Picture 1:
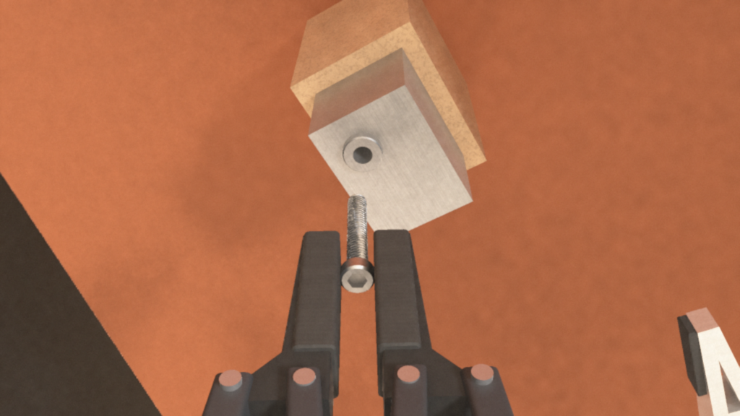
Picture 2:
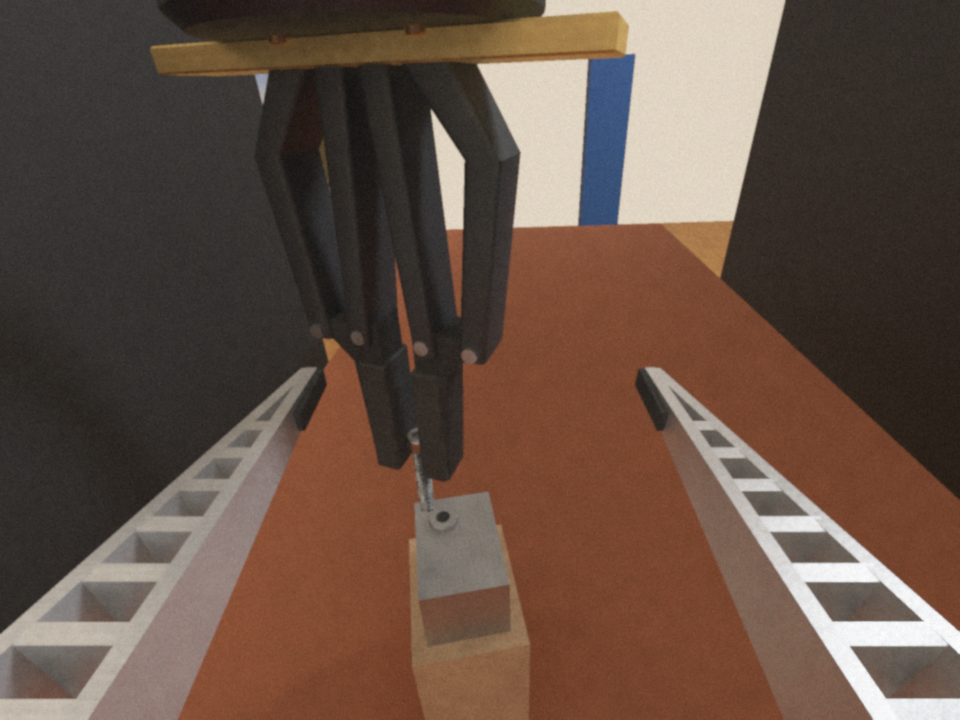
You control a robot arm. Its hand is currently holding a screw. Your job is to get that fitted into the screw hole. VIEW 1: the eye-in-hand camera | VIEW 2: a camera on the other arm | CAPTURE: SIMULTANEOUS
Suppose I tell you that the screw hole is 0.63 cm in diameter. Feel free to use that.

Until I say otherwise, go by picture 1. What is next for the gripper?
Shift the screw 1.1 mm to the right and 8.5 mm toward the viewer. Then guide it straight in.
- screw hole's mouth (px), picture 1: (362, 155)
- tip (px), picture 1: (357, 201)
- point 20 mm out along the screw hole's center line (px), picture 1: (361, 187)
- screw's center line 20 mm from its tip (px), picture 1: (357, 239)
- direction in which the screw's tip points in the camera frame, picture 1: [-0.02, -0.54, 0.84]
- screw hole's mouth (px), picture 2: (442, 516)
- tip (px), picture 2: (427, 507)
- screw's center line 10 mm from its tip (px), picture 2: (425, 490)
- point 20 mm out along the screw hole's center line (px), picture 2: (438, 483)
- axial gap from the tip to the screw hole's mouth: 14.2 mm
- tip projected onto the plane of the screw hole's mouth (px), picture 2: (431, 531)
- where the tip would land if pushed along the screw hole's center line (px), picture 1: (358, 178)

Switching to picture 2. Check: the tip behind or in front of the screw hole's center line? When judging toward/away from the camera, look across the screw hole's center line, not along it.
in front

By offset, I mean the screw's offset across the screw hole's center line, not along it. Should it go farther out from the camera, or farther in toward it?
Farther out from the camera, 6.4 mm.
